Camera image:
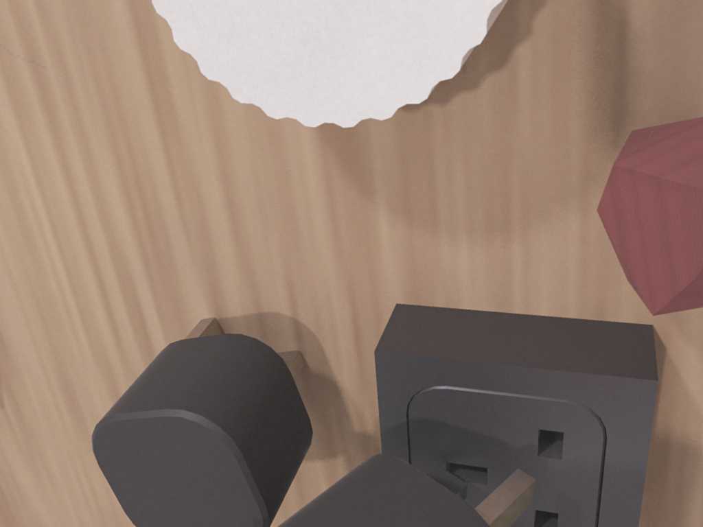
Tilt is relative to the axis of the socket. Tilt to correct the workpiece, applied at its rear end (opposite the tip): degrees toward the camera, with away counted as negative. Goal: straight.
3°

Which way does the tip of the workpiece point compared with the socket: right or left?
Right

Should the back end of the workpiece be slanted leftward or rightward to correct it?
It should be slanted rightward.

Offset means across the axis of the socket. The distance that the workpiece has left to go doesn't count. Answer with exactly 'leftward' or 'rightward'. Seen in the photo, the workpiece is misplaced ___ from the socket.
leftward

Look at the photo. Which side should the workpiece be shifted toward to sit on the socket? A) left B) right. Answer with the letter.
B

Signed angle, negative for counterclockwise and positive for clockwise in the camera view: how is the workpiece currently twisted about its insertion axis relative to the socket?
4°
